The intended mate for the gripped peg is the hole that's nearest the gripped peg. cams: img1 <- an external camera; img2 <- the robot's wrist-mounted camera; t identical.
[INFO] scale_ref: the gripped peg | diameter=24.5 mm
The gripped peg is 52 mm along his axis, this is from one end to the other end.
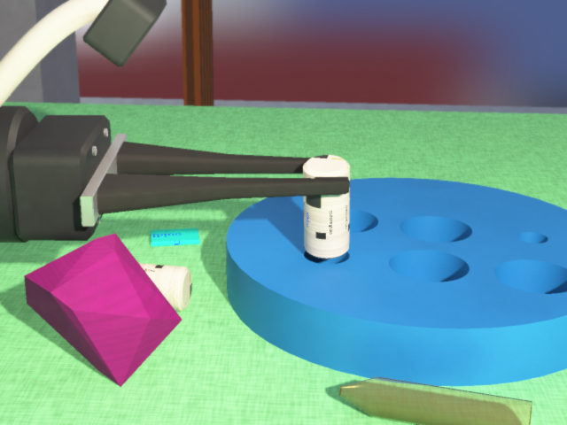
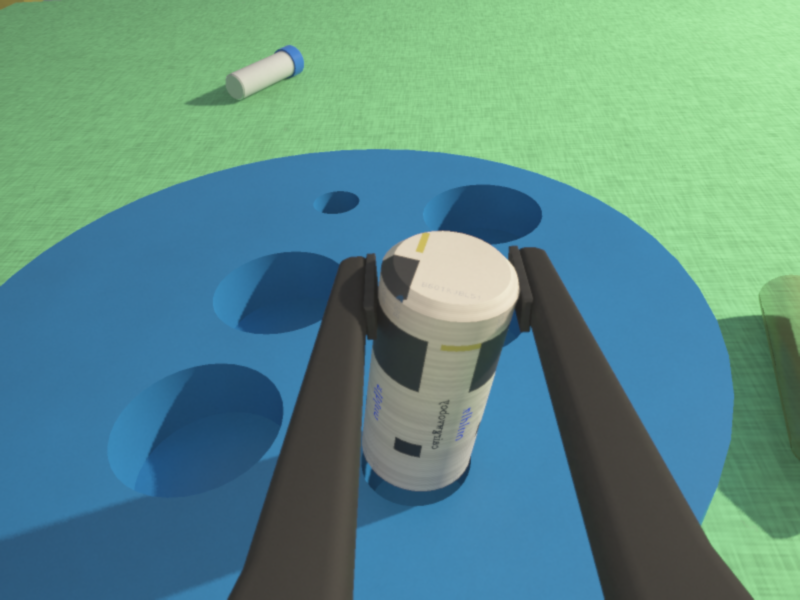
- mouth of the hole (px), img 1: [326, 255]
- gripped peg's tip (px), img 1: [326, 248]
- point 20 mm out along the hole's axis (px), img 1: [327, 221]
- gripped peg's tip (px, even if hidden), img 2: [415, 448]
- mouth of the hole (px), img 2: [415, 458]
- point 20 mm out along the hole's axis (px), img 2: [411, 398]
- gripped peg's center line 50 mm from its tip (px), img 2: [450, 276]
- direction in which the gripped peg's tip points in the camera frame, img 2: [-0.11, 0.76, 0.65]
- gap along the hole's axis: 3.7 mm
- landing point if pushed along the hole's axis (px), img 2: [416, 458]
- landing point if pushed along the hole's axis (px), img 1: [326, 255]
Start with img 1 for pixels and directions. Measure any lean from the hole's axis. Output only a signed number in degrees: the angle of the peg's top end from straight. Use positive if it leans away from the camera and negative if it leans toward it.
-10
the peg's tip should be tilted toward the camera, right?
yes
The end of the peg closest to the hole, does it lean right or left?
It leans right.
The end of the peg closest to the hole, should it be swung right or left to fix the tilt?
It should be swung left.
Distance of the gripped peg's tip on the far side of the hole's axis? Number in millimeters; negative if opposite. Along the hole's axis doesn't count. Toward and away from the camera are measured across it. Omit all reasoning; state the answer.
0.0
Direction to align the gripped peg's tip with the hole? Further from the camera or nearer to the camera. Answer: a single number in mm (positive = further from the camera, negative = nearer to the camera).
0.0
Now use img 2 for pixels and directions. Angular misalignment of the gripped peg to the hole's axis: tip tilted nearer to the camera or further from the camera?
further
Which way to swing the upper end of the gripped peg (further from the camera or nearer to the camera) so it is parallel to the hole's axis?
further
